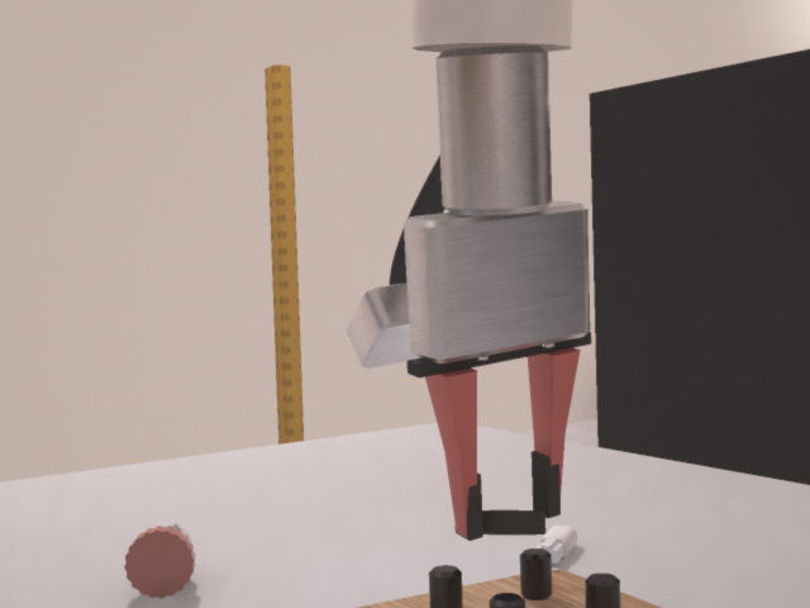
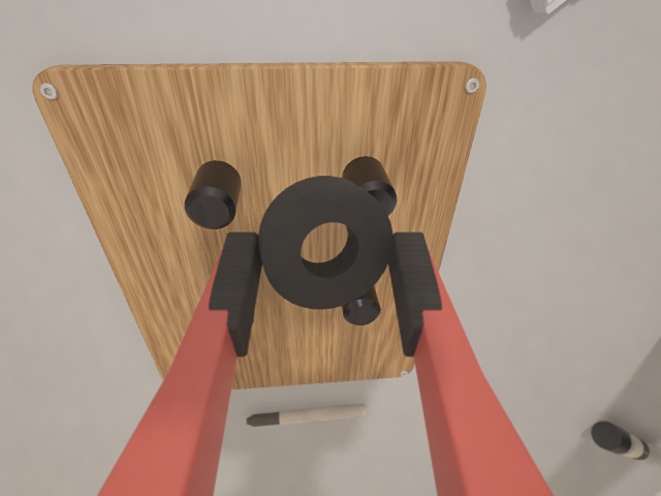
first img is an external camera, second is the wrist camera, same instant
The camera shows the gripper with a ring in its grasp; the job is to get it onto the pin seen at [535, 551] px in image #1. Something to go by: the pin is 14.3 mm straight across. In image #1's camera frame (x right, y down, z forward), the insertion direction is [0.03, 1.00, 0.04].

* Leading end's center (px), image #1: [507, 533]
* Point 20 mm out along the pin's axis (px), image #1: [534, 507]
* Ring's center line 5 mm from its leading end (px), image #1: [507, 522]
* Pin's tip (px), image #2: [374, 205]
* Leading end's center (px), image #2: [321, 237]
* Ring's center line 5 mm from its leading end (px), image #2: [326, 244]
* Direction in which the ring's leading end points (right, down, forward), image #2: [-0.26, -0.39, 0.88]
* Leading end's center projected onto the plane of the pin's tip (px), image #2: [318, 215]
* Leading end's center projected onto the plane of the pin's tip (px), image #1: [508, 558]
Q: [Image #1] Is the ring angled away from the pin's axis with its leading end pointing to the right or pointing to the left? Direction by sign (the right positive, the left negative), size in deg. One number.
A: -1
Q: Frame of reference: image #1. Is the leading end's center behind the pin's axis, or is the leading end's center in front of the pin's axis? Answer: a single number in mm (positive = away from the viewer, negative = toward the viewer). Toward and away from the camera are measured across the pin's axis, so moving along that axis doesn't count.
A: -11
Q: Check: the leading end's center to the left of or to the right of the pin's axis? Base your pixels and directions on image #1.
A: Left
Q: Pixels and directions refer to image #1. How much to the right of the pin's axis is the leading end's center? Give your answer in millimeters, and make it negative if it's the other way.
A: -12
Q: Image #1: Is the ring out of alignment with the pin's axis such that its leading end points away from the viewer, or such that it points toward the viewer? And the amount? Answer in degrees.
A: Toward, 17°
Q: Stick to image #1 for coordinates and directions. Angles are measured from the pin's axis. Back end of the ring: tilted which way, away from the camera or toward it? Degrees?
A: Away from the camera, 17°
